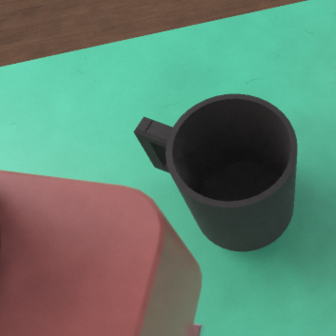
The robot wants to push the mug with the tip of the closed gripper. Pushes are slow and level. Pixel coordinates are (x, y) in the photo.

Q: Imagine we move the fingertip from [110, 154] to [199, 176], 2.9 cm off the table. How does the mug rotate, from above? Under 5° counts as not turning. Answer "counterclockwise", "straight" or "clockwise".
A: straight
